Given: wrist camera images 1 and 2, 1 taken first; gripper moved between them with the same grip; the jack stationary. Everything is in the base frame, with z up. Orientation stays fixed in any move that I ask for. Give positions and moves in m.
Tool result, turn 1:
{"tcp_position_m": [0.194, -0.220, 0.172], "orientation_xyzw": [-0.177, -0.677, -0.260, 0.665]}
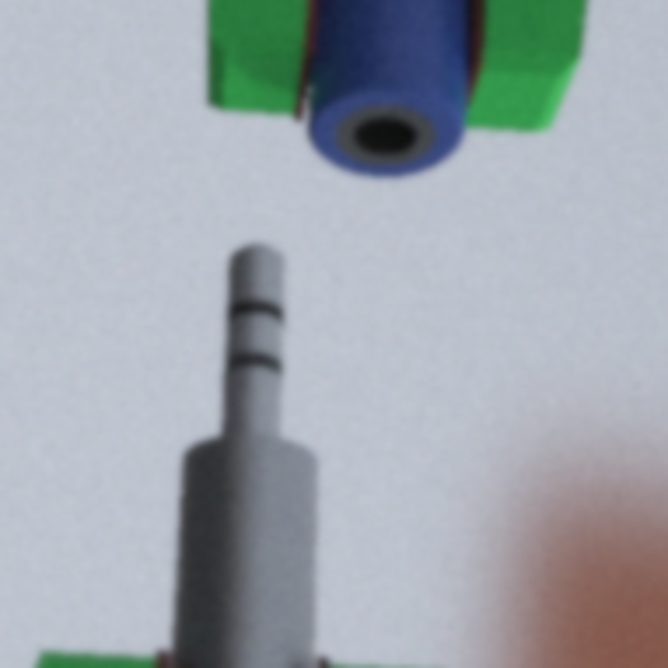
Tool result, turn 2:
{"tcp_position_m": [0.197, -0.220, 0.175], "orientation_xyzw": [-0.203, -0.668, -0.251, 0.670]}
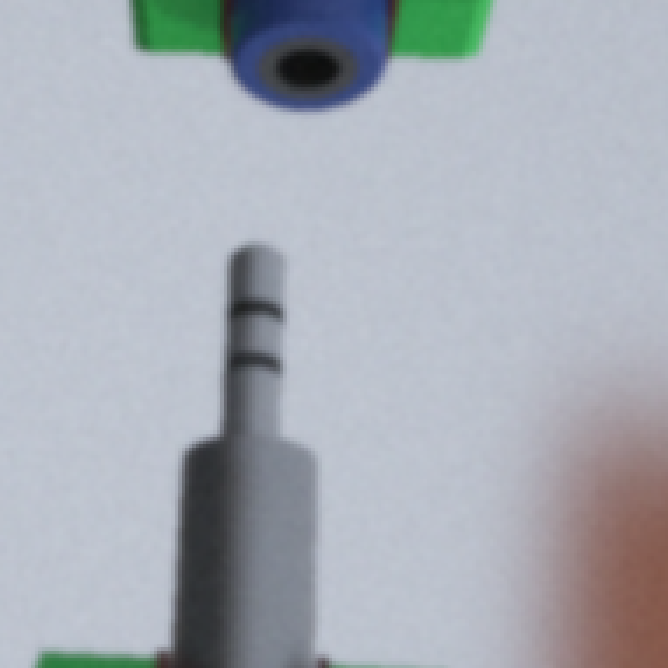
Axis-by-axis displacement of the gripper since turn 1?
[0.003, 0.000, 0.003]
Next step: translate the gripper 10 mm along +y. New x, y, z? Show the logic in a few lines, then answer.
Now at [0.197, -0.220, 0.175]
Move by [0.000, 0.010, 0.000]
x: 0.197 + 0.000 = 0.197
y: -0.220 + 0.010 = -0.210
z: 0.175 + 0.000 = 0.175
Answer: [0.197, -0.210, 0.175]
